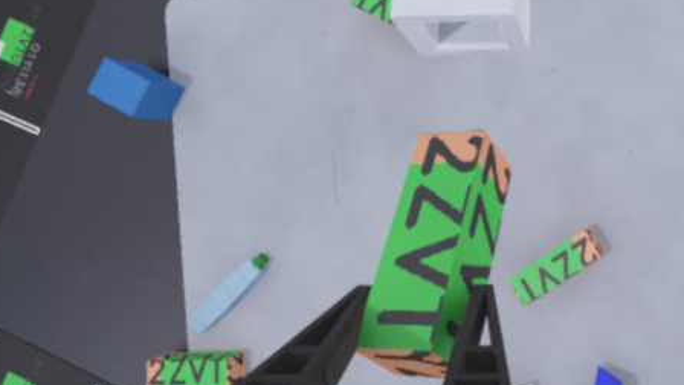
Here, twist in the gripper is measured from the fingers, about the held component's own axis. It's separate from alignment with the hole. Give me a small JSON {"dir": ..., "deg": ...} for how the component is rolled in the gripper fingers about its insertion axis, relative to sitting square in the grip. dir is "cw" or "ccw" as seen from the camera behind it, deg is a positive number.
{"dir": "ccw", "deg": 16}
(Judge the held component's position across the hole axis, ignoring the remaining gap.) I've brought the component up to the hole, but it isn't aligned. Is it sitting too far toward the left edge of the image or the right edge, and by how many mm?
The right edge, 1.6 mm
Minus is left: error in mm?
1.6 mm
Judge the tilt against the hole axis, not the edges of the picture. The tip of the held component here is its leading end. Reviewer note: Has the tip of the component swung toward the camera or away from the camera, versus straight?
The tip has swung 19° away from the camera.
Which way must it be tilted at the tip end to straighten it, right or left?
left
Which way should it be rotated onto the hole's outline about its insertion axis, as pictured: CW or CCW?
CW
